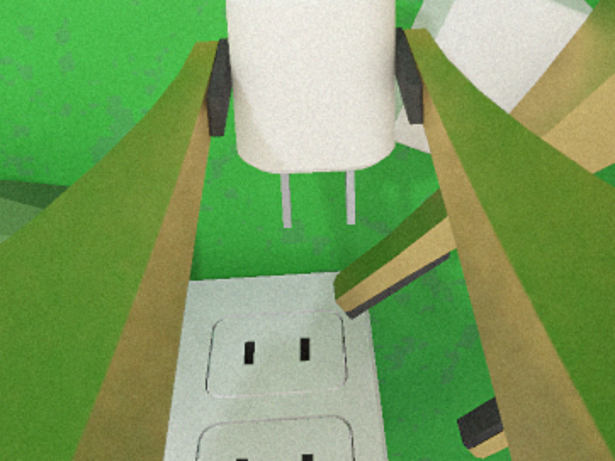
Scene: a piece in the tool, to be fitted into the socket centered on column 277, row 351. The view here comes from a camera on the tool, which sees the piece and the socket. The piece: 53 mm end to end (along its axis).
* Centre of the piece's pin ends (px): (319, 217)
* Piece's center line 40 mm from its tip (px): (311, 36)
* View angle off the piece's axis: 53 deg
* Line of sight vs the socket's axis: 48 deg

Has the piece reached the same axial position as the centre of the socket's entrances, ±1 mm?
No
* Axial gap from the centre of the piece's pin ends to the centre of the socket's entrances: 41.5 mm
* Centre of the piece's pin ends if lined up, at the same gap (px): (264, 192)
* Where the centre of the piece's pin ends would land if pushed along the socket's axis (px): (328, 383)
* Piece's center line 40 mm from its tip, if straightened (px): (308, 33)

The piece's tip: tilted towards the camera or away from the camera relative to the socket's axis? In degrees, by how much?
Away, 2 deg

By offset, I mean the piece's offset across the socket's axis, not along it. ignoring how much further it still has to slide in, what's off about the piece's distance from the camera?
it's too close

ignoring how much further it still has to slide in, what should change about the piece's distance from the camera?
make it farther

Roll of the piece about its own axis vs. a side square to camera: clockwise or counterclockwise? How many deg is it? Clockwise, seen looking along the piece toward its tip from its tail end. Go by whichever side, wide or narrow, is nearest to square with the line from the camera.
0 deg
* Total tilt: 2 deg
